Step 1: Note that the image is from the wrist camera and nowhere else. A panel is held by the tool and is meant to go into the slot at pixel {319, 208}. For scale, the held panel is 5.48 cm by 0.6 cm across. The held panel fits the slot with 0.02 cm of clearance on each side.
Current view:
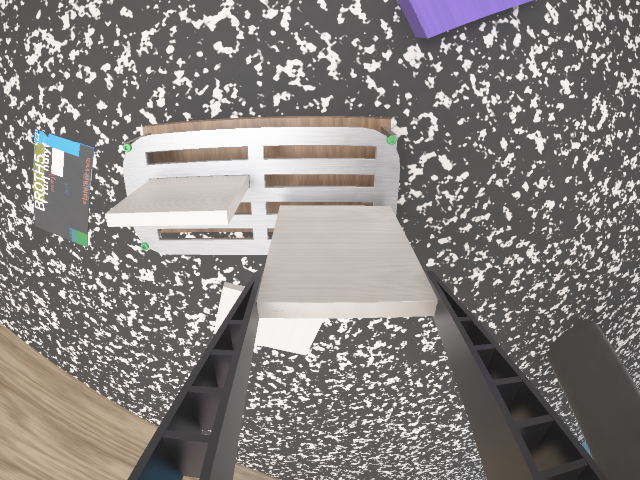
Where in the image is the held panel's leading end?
[335, 211]
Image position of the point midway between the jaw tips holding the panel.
[345, 281]
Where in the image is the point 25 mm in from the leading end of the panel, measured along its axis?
[338, 232]
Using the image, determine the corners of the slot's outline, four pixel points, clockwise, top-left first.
[266, 202], [373, 202], [372, 214], [266, 213]
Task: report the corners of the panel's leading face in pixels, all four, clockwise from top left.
[280, 205], [390, 205], [389, 217], [280, 216]
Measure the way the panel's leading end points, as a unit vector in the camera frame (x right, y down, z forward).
[0.00, -0.45, 0.89]
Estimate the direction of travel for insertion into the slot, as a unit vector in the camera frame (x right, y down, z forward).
[0.00, -0.45, 0.89]
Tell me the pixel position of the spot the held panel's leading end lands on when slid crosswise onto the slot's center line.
[319, 213]
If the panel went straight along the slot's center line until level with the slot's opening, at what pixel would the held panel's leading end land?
[334, 205]
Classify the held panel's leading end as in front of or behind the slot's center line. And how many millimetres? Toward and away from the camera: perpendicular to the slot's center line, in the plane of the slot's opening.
0.6 mm in front
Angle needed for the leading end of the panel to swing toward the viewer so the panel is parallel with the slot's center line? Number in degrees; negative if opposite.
0
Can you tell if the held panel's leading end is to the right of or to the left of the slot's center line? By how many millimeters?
7.8 mm right
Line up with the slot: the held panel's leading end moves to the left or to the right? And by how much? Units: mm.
7.8 mm left
